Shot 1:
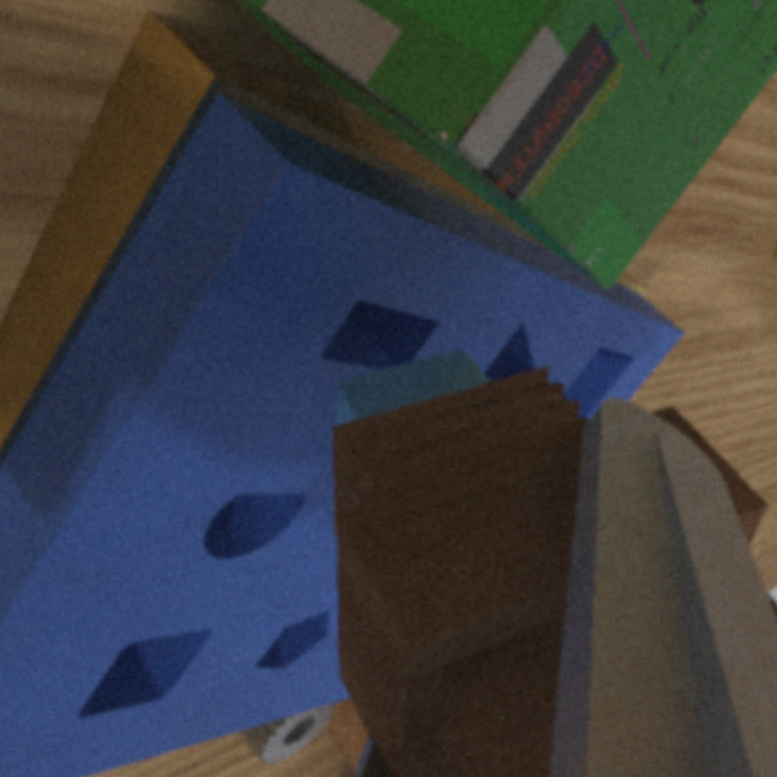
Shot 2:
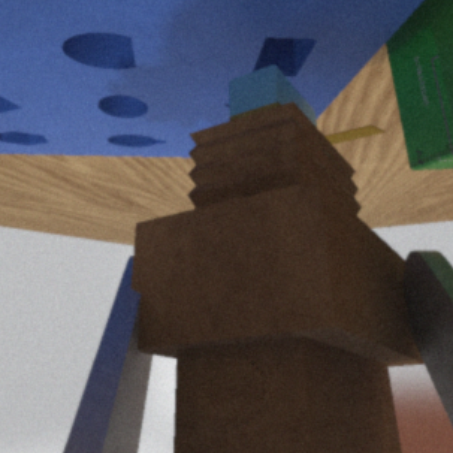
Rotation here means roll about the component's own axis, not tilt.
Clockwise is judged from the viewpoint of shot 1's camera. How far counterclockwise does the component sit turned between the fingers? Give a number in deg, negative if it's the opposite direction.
30.0

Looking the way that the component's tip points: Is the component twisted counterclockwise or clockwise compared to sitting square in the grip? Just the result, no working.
counterclockwise

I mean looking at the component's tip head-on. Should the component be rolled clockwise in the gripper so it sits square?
no

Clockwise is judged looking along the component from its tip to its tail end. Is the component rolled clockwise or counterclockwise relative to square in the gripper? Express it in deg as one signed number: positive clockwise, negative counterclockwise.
30.0
